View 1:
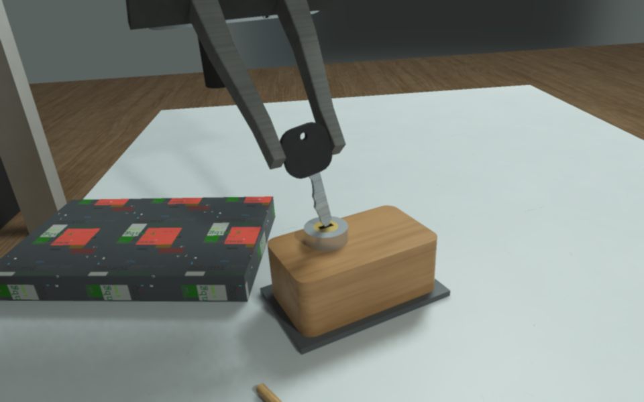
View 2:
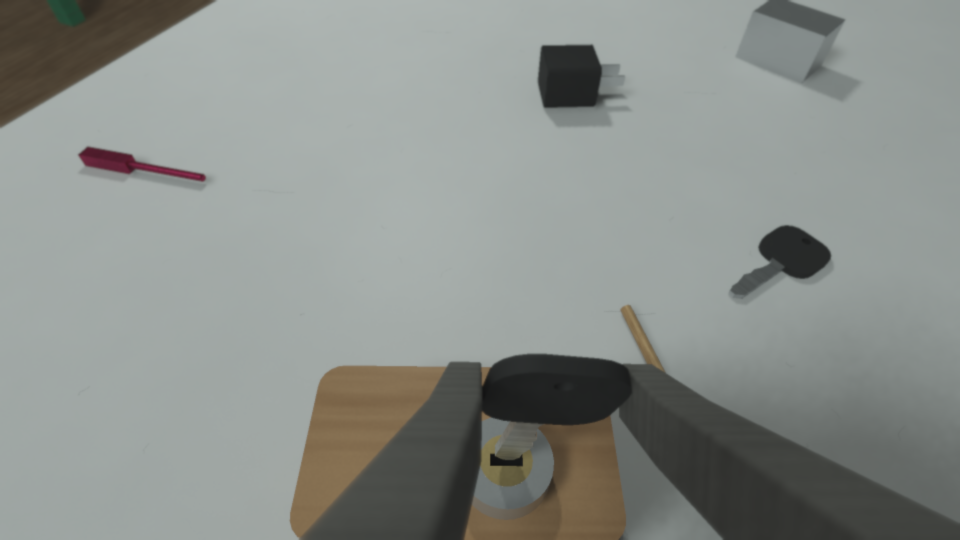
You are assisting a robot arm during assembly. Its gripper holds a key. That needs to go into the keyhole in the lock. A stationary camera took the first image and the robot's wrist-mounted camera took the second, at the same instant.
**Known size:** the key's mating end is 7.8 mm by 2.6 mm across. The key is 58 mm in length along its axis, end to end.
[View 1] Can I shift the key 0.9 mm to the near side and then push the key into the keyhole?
No. That move goes the wrong way. Swing the key's top 10 degrees right and 2 degrees to the near side, pivoting on its bottom. Move the key 0.9 mm to the far side. Then slide it straight in.
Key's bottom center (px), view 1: (325, 225)
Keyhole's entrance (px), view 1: (325, 226)
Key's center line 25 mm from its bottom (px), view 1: (315, 184)
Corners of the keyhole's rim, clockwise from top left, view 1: (317, 227), (331, 223), (334, 225), (320, 229)
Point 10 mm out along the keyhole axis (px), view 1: (325, 210)
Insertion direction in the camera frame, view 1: [0.06, 0.89, 0.44]
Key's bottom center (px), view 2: (507, 454)
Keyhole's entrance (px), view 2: (506, 459)
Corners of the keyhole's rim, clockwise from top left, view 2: (489, 453), (522, 453), (523, 466), (489, 466)
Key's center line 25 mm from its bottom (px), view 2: (529, 424)
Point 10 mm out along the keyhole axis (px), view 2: (508, 444)
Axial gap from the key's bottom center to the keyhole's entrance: 1.3 mm
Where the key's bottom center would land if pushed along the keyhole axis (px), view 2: (507, 456)
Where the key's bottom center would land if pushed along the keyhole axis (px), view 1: (326, 227)
